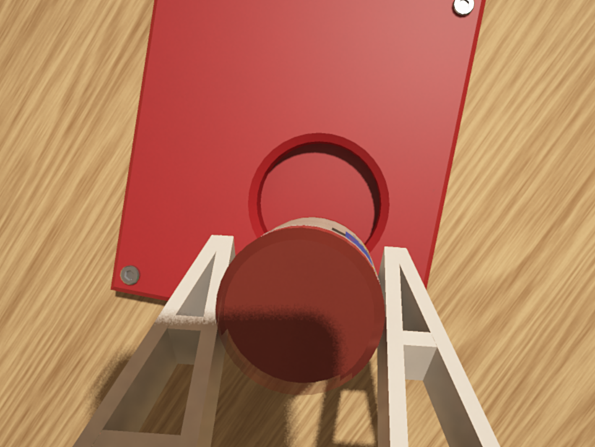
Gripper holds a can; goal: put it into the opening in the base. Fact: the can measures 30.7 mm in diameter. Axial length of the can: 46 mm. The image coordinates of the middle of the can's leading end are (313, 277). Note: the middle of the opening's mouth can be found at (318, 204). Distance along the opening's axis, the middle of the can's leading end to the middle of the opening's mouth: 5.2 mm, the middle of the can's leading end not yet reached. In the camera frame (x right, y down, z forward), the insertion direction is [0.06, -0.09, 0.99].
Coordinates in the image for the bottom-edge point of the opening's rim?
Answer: (318, 267)

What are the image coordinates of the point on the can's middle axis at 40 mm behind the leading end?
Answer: (301, 307)

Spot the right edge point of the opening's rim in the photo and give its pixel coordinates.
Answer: (381, 204)

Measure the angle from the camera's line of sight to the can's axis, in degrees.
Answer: 9 degrees

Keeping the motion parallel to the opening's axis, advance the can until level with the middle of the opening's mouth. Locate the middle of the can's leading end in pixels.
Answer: (314, 274)

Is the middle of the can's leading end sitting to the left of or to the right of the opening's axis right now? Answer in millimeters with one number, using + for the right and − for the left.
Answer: -1

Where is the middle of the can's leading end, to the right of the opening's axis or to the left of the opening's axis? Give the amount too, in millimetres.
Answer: left, 1 mm

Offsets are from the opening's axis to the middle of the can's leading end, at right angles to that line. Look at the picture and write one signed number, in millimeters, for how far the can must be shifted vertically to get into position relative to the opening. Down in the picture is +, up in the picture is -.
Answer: -18 mm
